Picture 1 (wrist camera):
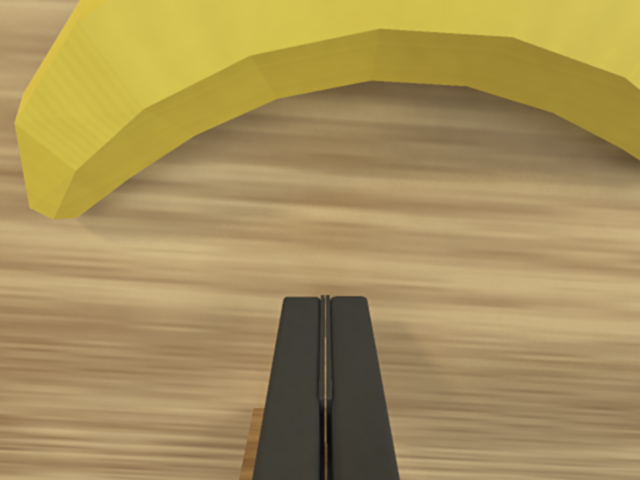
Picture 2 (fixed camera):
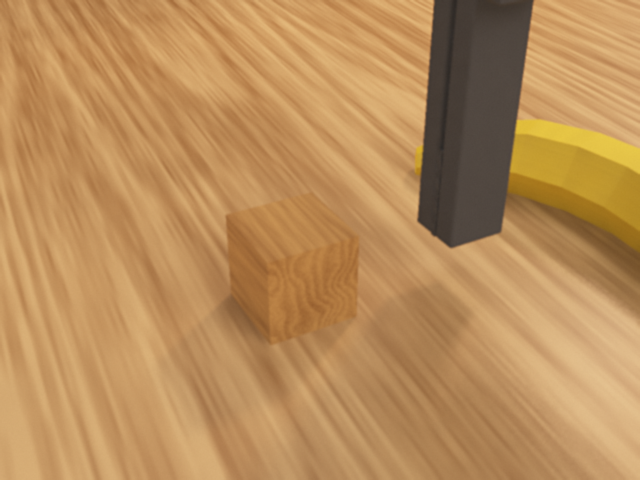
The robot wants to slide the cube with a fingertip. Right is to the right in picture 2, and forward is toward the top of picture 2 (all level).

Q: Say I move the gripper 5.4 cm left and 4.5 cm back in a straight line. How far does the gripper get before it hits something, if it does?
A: About 3.2 cm
